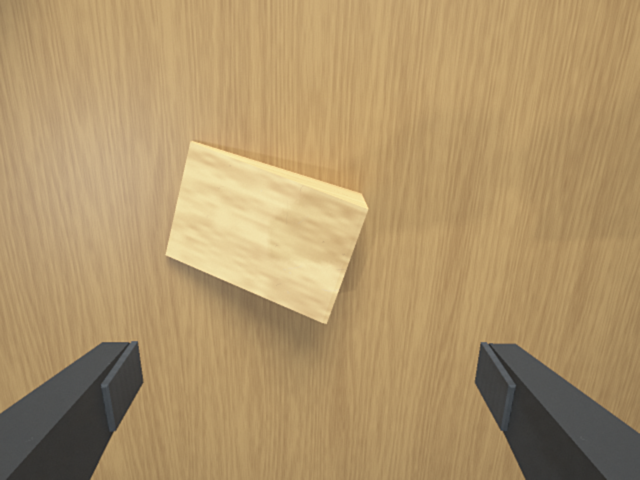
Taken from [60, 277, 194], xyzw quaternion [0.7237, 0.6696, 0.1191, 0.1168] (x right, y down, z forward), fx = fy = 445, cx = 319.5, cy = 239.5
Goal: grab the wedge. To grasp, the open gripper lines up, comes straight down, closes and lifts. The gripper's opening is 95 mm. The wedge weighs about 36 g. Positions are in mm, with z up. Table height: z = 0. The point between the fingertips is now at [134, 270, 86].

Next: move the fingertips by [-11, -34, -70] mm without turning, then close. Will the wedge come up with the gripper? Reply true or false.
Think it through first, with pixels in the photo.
Open fingertips: [117, 247] and [341, 249]
Their height above the table: 16 mm
Way in: a finger hits the wedge at [346, 268].
Answer: false

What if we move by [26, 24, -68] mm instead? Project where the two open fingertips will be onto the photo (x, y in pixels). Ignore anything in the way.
[261, 318] and [474, 318]

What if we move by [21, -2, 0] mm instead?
[149, 421] and [467, 421]

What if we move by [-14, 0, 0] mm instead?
[130, 316] and [479, 317]
